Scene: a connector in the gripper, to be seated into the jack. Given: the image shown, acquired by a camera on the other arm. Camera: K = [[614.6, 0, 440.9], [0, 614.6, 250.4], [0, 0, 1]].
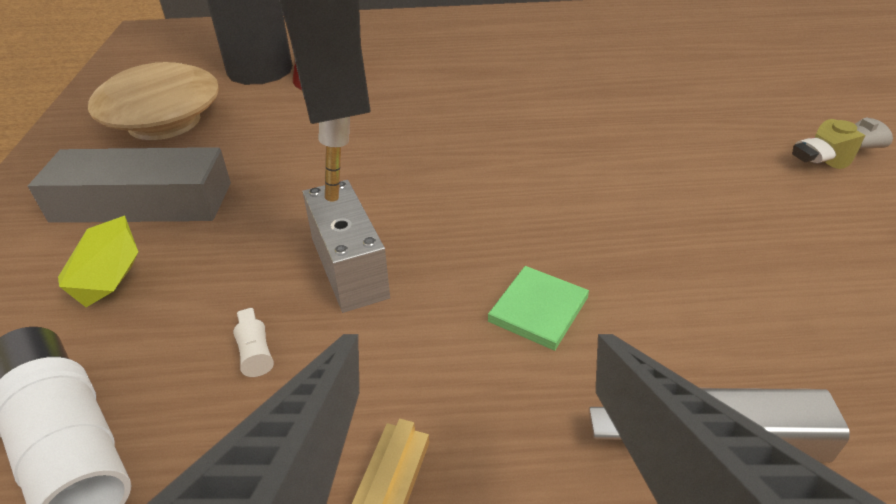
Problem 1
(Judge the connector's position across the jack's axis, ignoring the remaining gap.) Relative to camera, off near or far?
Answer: Near
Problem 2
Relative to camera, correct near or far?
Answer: Far
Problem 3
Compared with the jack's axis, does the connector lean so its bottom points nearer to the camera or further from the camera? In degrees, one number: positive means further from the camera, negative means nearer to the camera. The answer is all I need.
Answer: -1
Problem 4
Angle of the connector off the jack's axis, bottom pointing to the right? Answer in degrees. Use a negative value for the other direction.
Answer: -10
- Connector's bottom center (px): (331, 199)
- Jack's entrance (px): (341, 224)
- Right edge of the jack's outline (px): (348, 223)
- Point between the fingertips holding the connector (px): (335, 102)
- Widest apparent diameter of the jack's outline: 14 px
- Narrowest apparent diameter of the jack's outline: 9 px
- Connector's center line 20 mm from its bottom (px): (333, 160)
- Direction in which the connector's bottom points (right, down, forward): [-0.14, 0.78, 0.61]
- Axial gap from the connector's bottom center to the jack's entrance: 19.2 mm
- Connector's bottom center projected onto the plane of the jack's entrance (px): (337, 232)
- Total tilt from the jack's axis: 10°
